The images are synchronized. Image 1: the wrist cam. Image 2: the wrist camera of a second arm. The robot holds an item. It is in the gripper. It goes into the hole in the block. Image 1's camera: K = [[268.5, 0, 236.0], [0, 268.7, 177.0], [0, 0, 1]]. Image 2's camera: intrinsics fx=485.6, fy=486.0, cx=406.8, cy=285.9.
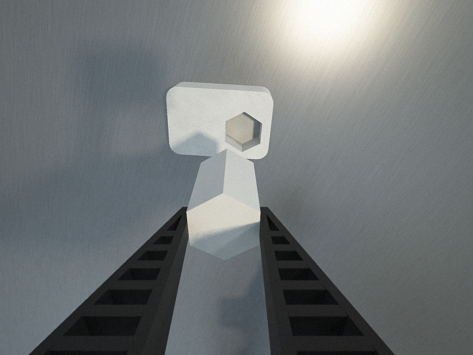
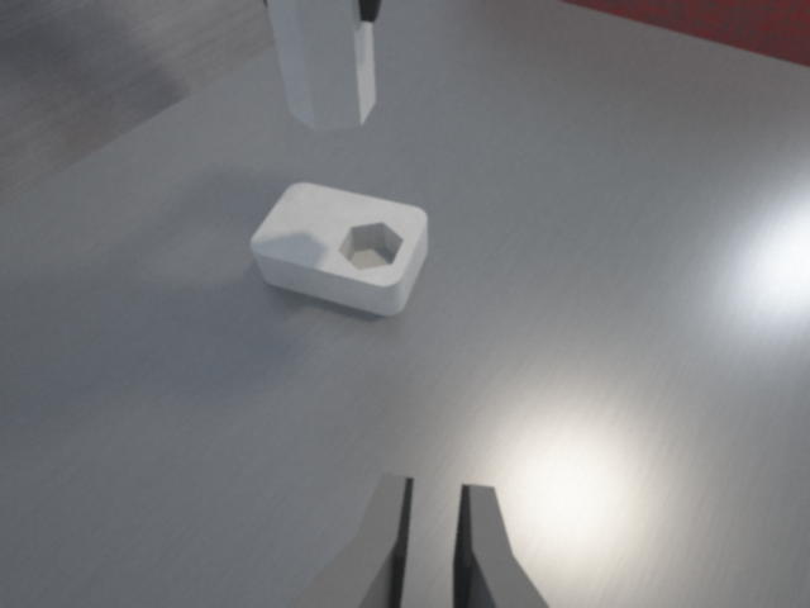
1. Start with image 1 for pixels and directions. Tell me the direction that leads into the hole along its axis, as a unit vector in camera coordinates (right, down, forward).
[0.04, -0.47, 0.88]

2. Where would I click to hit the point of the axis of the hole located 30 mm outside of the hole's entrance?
(242, 144)

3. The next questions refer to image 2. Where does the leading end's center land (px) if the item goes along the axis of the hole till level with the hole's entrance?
(357, 242)

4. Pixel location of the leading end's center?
(333, 107)

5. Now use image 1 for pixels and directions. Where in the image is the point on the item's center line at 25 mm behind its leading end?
(226, 197)

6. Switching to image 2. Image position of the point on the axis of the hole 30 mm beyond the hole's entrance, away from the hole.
(365, 206)

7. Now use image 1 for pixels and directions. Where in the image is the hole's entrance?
(243, 132)

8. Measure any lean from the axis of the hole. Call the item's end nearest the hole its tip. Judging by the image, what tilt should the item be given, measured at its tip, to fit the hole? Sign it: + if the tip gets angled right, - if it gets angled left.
2°

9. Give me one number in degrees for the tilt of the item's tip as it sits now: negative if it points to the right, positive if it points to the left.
+2°

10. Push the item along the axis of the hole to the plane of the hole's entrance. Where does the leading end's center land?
(234, 132)

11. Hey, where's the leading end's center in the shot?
(227, 176)

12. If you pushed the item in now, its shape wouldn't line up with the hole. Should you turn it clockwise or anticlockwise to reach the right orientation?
Turn it clockwise.

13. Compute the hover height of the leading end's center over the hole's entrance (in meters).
0.085

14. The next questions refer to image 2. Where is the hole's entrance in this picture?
(370, 245)

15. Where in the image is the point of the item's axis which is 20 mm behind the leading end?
(327, 61)

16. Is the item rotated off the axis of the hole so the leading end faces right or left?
left

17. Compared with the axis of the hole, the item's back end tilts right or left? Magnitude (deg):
2 degrees right
